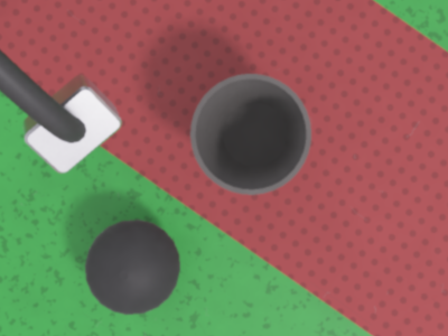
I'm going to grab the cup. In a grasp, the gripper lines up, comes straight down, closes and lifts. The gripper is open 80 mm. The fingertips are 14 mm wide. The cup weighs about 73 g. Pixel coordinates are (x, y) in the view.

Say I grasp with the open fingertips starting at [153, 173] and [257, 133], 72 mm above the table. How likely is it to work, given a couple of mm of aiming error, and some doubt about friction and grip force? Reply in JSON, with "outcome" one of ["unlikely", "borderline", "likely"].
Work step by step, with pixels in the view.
Way in: clear.
The fingers overlap it by 21 mm from their tips.
Width at the pads: 6 mm
Once gripped, the pads press on it about 15° from head-on.
Weight: about 73 g
Center of mass: [253, 134], 39 mm horizontally from the middle of where it's gripped
The pads can hold that.
Answer: {"outcome": "likely"}
